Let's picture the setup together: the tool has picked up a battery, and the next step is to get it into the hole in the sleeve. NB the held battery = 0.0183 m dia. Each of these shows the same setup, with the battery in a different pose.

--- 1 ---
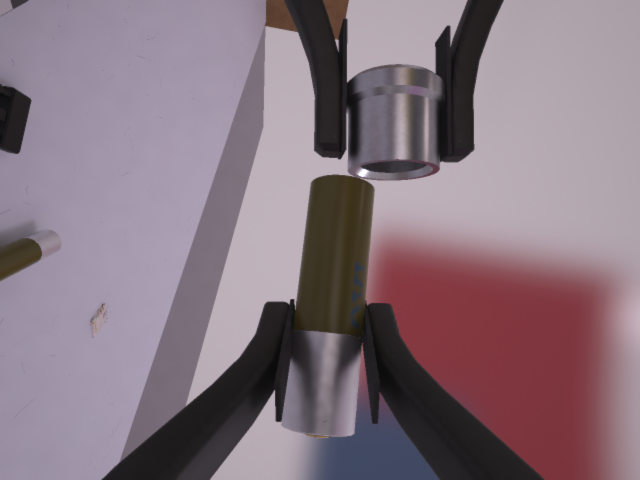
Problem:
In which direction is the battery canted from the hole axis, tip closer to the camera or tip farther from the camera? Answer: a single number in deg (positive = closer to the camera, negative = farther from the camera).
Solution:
-10.2
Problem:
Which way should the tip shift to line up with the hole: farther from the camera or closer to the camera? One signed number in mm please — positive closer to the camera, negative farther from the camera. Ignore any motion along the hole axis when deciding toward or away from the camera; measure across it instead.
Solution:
-2.8
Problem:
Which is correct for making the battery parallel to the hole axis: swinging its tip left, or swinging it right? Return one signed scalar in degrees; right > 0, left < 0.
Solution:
-4.4
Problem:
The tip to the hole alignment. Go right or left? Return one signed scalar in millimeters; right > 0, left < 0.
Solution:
14.3
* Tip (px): (342, 186)
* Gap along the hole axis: 5.0 mm

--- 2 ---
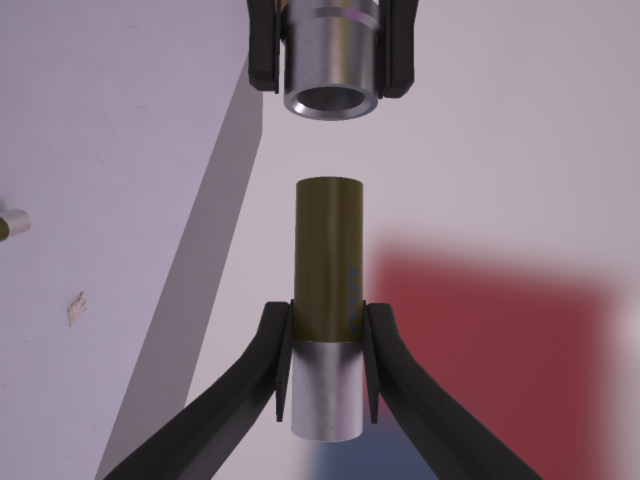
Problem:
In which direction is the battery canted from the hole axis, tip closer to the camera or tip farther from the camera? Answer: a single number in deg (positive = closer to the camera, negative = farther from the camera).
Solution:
0.0
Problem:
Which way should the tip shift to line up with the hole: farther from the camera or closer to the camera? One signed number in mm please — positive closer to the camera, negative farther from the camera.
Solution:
0.0
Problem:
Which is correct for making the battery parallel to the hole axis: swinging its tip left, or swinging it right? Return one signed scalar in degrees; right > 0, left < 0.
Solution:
0.0
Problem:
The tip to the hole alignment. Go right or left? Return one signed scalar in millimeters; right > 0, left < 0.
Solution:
0.0
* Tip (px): (329, 183)
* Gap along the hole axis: 22.5 mm

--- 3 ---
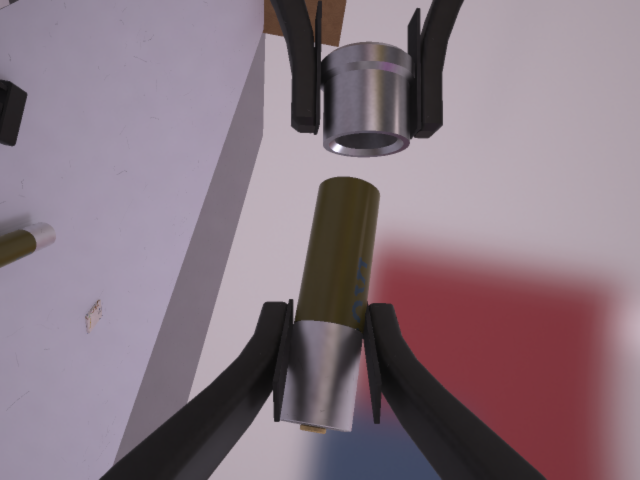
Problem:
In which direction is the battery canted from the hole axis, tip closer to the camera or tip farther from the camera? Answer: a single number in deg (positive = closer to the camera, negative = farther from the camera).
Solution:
-17.7
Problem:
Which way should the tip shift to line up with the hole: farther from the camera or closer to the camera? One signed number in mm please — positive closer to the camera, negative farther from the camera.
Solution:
-1.8
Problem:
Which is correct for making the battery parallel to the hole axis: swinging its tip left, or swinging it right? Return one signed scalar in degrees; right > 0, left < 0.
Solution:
-7.0
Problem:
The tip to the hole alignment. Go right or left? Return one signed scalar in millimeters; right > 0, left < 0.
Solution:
4.8
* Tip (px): (349, 191)
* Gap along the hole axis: 14.7 mm

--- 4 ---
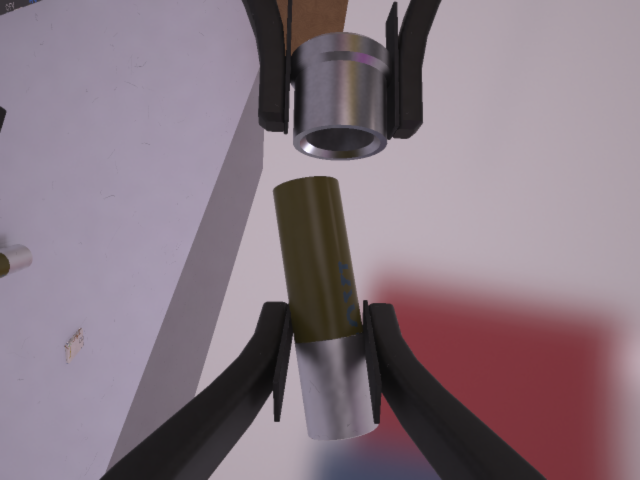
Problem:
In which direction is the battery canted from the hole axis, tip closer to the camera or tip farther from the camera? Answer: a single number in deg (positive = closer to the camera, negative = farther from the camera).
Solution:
2.0
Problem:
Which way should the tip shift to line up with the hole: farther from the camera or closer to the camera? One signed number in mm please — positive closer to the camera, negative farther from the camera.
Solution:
0.9
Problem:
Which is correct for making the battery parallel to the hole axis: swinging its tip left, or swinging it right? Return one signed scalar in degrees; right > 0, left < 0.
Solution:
9.7
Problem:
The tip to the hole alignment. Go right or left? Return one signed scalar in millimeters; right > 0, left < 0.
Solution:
9.3
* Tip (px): (305, 185)
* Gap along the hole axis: 11.7 mm
